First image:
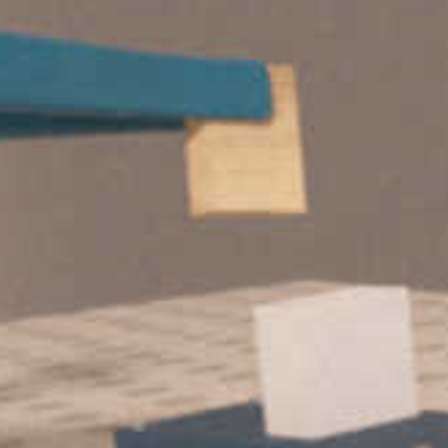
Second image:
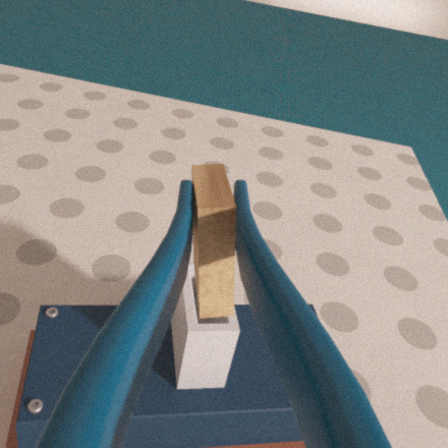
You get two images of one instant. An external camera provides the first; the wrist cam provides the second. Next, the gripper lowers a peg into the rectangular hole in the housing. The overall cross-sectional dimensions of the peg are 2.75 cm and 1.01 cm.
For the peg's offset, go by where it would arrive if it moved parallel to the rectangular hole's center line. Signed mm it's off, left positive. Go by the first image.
18.5 mm
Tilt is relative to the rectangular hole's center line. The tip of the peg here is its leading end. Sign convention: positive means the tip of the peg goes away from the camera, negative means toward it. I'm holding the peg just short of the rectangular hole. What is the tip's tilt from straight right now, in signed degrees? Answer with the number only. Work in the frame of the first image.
-11
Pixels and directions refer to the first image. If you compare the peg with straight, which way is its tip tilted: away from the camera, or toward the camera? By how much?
Toward the camera, 11 degrees
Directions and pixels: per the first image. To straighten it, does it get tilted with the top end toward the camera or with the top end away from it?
Top toward
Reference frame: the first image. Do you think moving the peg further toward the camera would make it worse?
Yes
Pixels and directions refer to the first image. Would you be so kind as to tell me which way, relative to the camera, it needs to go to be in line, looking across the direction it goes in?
Away from the camera
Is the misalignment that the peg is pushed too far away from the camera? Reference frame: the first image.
No
